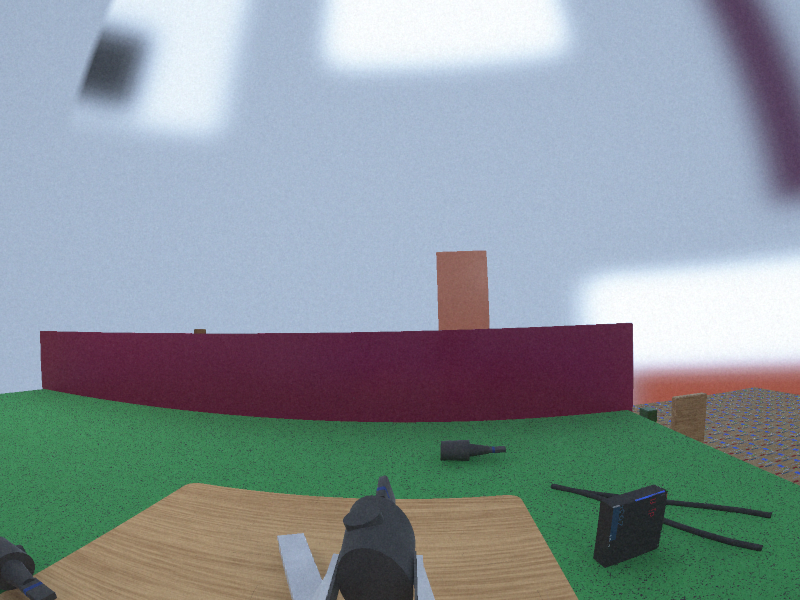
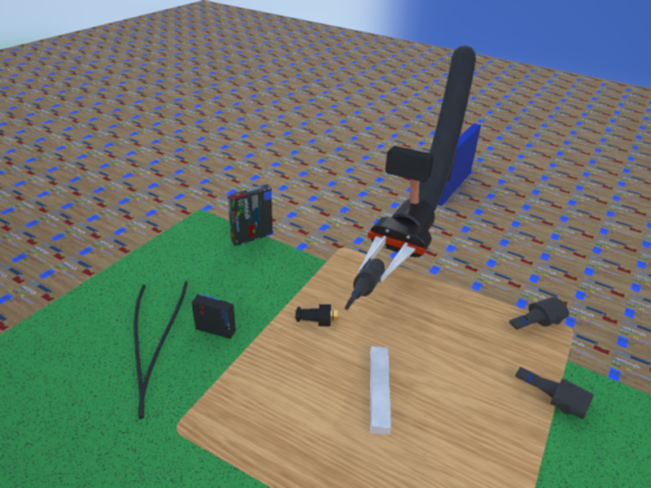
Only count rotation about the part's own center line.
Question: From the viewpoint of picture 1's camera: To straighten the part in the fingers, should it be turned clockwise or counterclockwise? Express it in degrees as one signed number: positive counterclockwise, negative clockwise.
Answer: -16
